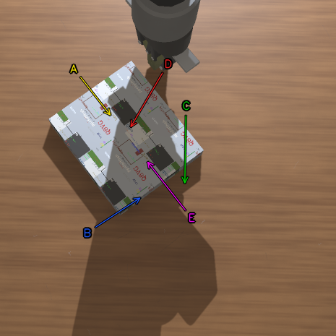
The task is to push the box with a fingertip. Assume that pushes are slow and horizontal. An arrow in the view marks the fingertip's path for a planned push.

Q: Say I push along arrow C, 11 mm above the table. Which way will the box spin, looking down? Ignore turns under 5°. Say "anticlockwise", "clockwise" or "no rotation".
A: clockwise
